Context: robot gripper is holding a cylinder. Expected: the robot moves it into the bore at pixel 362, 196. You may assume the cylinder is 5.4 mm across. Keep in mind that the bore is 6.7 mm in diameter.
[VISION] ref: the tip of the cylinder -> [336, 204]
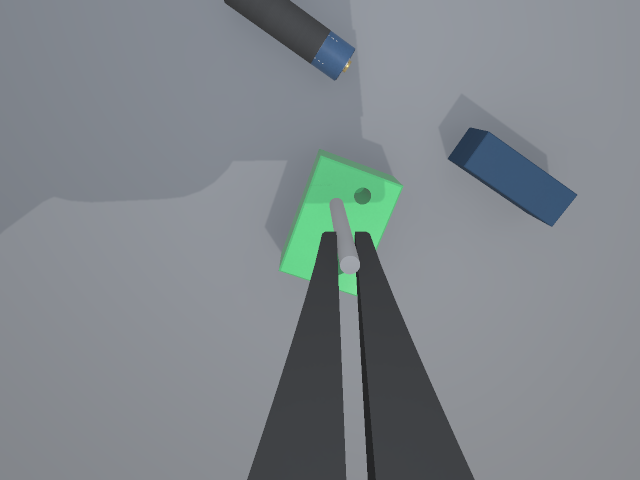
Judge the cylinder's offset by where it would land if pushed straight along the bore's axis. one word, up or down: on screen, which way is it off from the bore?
down
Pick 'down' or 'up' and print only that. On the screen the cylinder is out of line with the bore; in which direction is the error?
down
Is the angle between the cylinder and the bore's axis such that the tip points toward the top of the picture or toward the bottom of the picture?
Up
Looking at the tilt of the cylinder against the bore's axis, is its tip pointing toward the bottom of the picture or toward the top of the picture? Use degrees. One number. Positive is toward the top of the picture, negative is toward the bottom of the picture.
3.3
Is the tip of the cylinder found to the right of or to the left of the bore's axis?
Left
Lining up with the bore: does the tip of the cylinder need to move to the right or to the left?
Right
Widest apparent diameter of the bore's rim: 17 px
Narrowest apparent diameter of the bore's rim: 17 px
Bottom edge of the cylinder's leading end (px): [336, 211]
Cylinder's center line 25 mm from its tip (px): [341, 226]
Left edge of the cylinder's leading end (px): [329, 204]
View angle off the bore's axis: 13.9°
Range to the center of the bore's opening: 18.3 cm
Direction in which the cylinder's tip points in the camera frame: [-0.05, -0.36, 0.93]
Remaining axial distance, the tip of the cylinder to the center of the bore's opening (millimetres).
Unclear when looking along the axis: probably 0 to 9 mm. A side view would help.
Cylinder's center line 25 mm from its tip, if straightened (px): [341, 222]
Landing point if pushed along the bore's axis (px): [335, 201]
